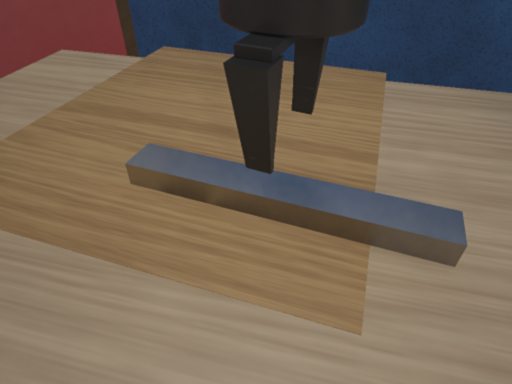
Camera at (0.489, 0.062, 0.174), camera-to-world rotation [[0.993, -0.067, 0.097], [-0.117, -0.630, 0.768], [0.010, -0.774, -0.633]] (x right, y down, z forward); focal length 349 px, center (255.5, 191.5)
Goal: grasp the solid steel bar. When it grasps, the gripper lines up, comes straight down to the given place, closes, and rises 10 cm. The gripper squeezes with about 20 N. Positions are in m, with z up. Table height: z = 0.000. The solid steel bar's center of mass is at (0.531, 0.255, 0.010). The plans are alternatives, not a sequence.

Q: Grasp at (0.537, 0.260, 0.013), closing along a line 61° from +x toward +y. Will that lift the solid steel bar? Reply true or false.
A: true

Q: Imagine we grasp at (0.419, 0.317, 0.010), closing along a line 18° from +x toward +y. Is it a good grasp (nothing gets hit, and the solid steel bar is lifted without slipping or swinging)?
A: No

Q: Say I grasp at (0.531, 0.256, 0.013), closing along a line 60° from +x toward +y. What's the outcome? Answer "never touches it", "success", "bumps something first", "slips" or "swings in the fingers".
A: success

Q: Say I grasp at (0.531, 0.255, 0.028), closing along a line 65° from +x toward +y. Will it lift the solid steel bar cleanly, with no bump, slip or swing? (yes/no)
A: no

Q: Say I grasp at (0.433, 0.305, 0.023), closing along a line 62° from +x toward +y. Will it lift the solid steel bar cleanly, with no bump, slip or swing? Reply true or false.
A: false

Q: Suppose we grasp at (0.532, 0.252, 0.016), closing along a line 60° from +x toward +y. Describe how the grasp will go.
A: It's held firmly, and lifts cleanly.

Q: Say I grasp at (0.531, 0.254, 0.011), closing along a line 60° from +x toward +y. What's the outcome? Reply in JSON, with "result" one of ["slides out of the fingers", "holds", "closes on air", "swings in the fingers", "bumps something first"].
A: {"result": "holds"}

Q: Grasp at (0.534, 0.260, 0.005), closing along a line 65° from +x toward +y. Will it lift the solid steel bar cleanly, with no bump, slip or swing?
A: Yes
